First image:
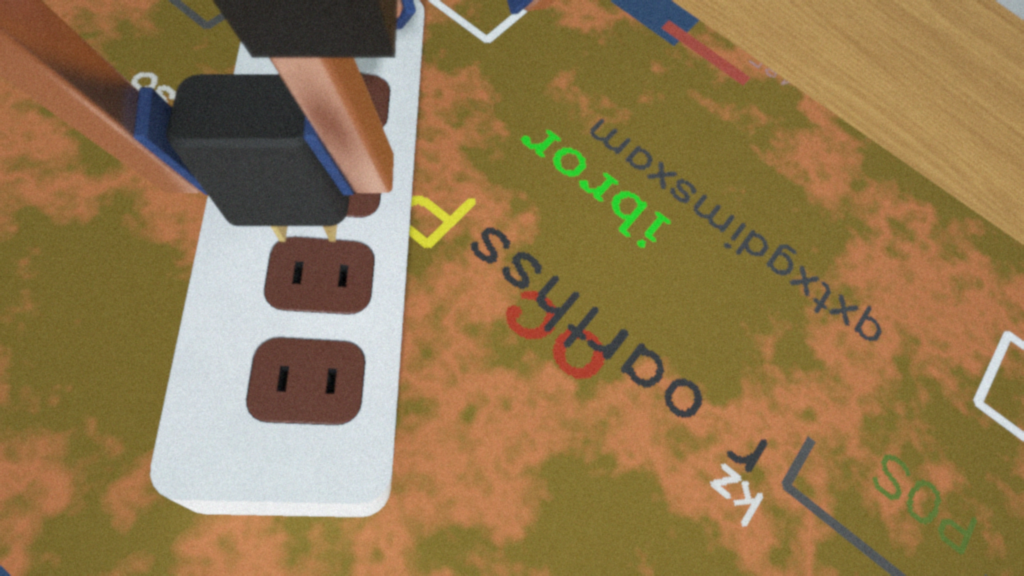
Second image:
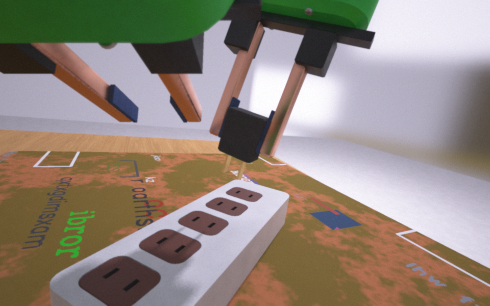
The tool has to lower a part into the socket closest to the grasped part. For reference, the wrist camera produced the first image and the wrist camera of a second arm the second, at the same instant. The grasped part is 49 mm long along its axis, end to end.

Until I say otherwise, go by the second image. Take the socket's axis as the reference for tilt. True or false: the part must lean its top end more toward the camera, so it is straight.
False
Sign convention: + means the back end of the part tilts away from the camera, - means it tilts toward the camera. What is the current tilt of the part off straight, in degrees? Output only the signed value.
-4.5
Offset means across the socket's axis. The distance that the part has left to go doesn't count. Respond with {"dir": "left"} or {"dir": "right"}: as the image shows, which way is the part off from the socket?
{"dir": "right"}
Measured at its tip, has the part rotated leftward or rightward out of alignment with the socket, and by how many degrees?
Leftward, 8.3°
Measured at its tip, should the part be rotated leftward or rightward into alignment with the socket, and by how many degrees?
Rightward, 8.3°
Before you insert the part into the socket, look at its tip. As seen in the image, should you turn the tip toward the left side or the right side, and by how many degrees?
The right side, 8.3 degrees
